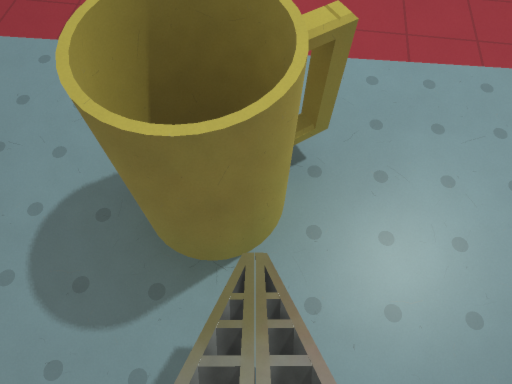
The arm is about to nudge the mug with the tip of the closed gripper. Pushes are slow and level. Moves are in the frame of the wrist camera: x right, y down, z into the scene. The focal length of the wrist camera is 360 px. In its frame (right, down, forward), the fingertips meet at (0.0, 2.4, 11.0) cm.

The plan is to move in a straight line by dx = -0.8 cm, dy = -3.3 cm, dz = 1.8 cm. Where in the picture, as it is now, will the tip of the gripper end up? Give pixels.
(231, 166)

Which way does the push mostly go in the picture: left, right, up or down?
up

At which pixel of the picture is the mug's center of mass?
(220, 140)

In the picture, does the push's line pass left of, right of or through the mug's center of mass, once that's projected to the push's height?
Through it

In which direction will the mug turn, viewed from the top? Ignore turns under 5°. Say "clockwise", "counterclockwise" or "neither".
neither

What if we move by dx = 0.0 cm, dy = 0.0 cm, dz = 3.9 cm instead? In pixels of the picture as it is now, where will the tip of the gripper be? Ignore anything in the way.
(255, 249)

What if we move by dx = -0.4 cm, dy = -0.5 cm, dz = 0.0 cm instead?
(240, 254)

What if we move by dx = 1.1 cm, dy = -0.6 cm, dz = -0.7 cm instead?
(292, 253)
